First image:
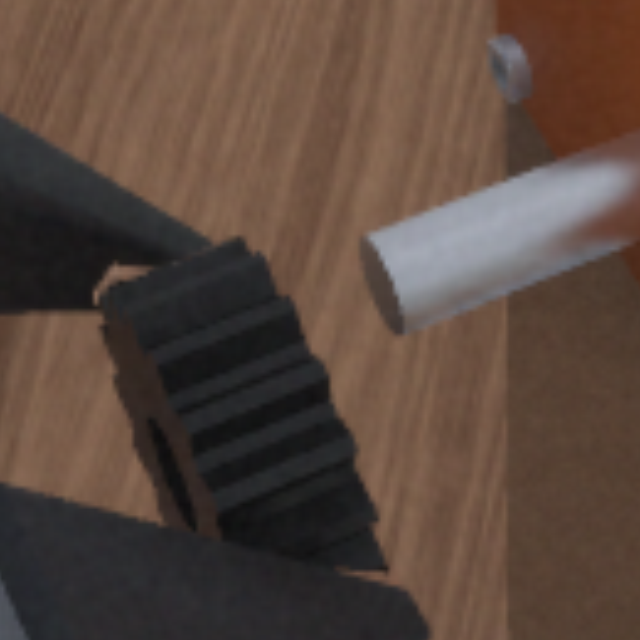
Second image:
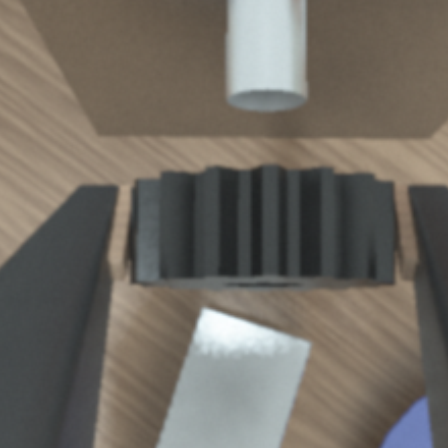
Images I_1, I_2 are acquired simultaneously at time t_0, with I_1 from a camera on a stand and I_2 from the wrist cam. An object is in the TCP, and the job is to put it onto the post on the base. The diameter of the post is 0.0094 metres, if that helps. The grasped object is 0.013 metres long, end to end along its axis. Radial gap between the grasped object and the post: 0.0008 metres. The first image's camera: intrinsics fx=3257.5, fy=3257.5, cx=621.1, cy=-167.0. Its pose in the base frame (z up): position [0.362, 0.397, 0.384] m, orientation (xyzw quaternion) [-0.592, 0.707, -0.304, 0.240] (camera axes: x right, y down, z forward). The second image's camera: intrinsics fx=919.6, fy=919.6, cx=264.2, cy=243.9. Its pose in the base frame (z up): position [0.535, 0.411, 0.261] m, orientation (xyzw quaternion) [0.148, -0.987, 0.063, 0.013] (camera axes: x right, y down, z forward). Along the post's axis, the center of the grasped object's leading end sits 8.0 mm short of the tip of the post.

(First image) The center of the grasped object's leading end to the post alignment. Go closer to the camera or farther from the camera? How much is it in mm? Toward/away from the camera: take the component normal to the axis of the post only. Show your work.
The first image: leading end at (305, 418), post at (381, 286)
The second image: leading end at (263, 188), post at (266, 100)
Let g be the gap along the axis, d the offset away from the first image's camera, and s the offset downward in the first image
s ≈ 8.3 mm
In the first image it looks 10.5 mm out along the axis: 0.97 g + 0.23 d = 10.5
In the second image it looks -0.4 mm across the axis (right is positive): -0.61 d + 0.8 s = -0.4
Solving: g = 8.1 mm, d = 11.5 mm
Final answer: 11.5 mm closer
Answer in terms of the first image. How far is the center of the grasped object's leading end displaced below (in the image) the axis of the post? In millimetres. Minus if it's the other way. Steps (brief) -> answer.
Leading end at (305, 418), post at (381, 286)
Gap along the axis ≈ 8.0 mm
Pushed straight on, it lands at (386, 385)
Its miss has a component of 93.6 px down in the image
Scale that way ≈ 11.22 px/mm
Offset = 93.6 / 11.22 = 8.3 mm
Final answer: +8.3
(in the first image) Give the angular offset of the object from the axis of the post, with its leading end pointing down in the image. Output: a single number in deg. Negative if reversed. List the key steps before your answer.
Leading end at (305, 418)
10 mm back along its center line: (203, 461)
If it were straight, that would be at (203, 460)
The difference has a component of 1.5 px down in the image
At about 11.29 px/mm, that's 1.5 / 11.29 = 0.1 mm
Its rear end leans asin(0.1 / 10) = 1° that way, so its leading end points up in the image
Final answer: -1
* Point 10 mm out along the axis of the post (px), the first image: (276, 328)
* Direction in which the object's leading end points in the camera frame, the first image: [0.89, -0.33, 0.33]
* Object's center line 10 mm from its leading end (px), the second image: (263, 262)
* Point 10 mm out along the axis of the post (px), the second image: (266, 182)
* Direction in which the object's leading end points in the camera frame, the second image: [0.00, -1.00, 0.10]
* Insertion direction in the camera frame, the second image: [0.00, -0.99, 0.12]
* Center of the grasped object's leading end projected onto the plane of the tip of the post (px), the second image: (263, 129)
